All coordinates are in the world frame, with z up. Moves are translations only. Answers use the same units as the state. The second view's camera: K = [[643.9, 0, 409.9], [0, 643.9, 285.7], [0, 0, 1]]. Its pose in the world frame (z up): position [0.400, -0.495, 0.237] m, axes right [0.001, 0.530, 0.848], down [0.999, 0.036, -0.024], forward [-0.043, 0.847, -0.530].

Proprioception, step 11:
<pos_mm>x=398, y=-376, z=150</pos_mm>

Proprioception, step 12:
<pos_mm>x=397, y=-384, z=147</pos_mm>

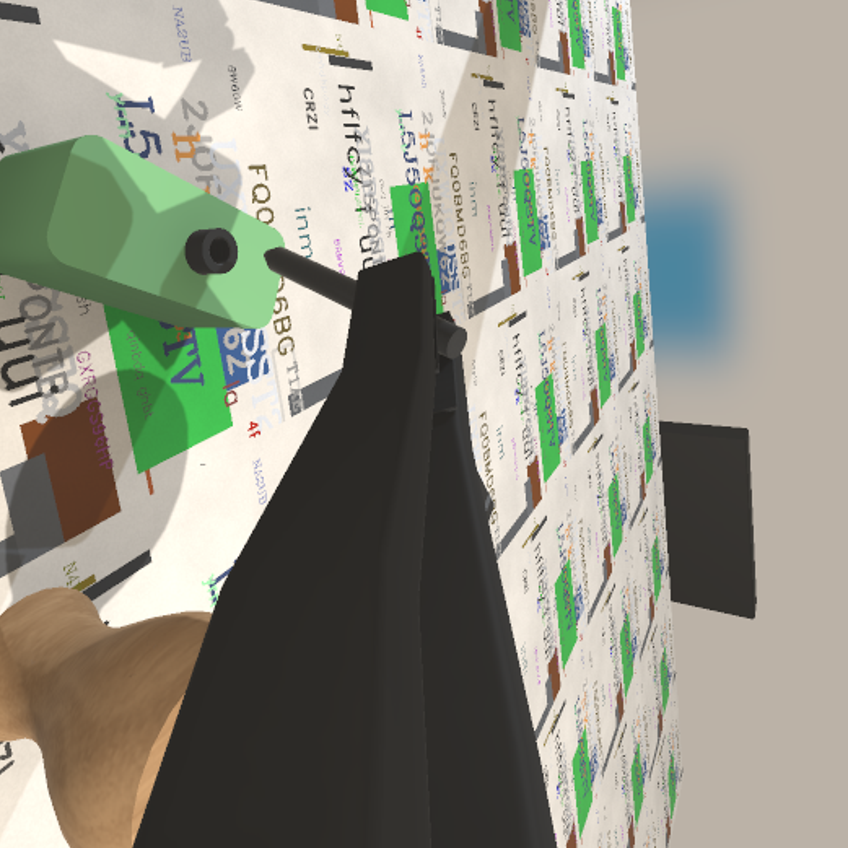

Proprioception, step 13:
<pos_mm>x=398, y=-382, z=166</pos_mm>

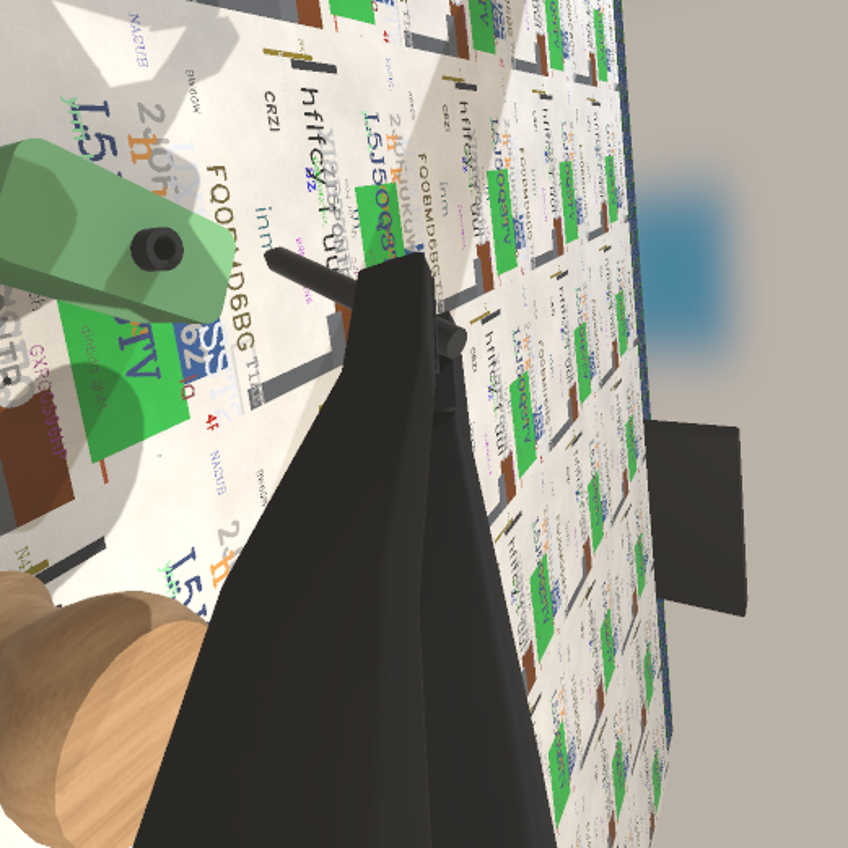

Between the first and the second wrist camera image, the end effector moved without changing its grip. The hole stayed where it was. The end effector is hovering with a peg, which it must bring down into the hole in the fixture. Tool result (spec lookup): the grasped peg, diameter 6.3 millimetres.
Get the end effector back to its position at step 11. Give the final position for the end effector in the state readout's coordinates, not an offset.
x=398, y=-376, z=150
